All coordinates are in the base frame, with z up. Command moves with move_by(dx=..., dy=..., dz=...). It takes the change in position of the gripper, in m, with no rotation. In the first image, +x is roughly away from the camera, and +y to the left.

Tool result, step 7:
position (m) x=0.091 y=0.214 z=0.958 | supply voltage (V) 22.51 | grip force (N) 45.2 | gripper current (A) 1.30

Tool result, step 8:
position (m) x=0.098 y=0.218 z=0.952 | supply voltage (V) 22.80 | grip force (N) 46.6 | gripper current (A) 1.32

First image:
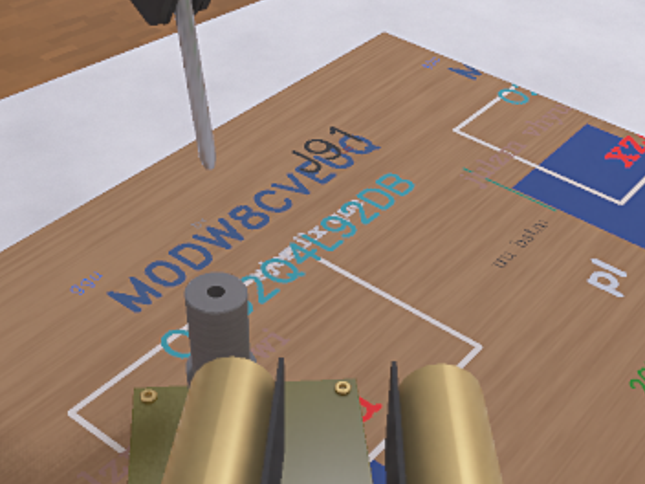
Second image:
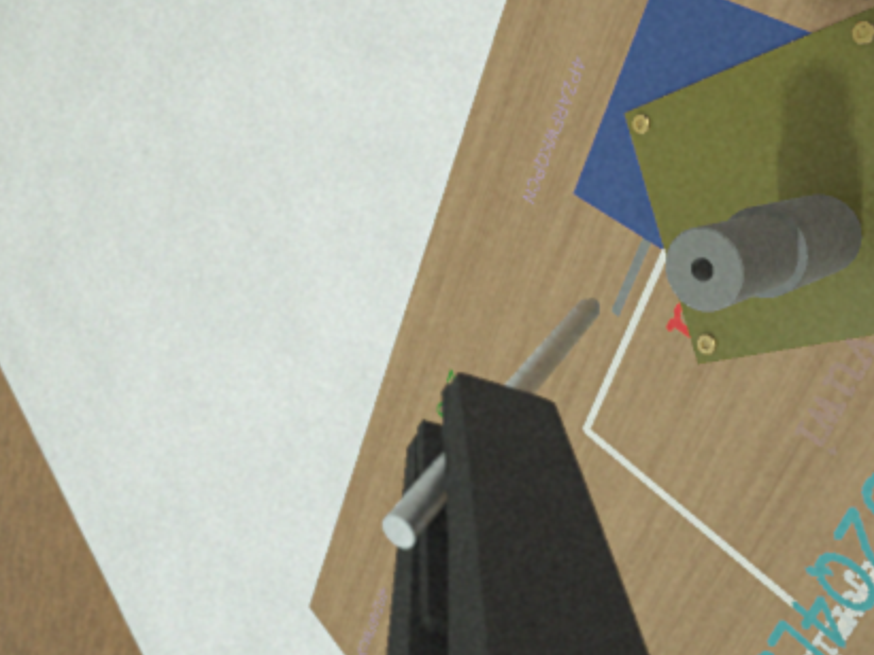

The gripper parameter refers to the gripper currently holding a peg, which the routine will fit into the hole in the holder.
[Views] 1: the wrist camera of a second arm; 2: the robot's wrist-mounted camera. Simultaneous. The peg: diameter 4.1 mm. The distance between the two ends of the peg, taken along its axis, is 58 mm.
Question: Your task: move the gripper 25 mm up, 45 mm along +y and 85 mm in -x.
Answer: move_by(dx=-0.085, dy=0.045, dz=0.025)

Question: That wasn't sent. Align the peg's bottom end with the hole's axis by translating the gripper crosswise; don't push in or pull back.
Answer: move_by(dx=0.000, dy=0.001, dz=0.000)
